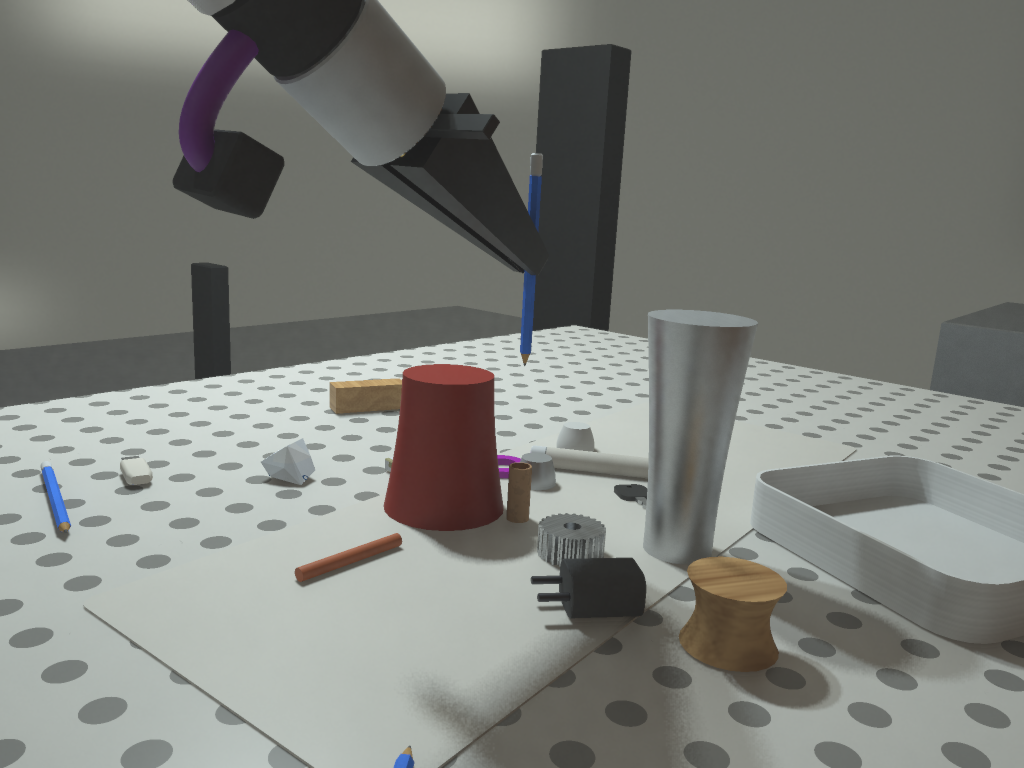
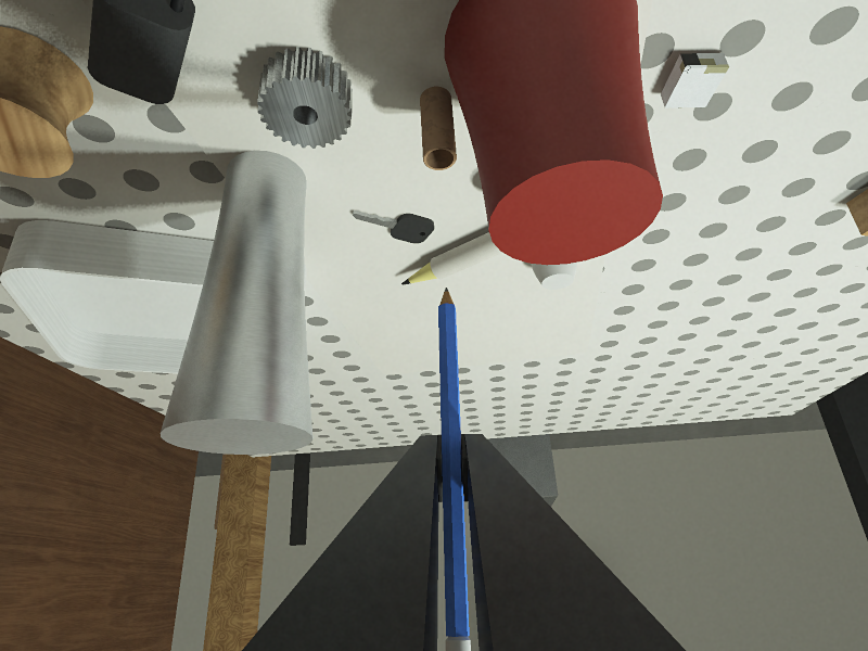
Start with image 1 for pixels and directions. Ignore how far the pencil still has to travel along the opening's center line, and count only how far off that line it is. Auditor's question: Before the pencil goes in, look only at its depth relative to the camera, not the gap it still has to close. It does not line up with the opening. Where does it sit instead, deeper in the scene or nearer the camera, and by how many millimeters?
Nearer the camera, 3 mm

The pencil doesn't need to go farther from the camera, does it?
Yes, it does.

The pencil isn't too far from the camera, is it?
No, it isn't.

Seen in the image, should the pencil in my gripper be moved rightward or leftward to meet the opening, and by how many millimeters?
Rightward, 1 mm

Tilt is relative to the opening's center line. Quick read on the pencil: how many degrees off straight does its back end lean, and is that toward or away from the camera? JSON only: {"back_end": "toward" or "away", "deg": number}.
{"back_end": "toward", "deg": 3}

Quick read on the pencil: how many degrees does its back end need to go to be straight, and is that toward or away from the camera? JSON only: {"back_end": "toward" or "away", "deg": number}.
{"back_end": "away", "deg": 3}

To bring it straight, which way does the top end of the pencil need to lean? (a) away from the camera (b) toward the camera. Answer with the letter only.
a
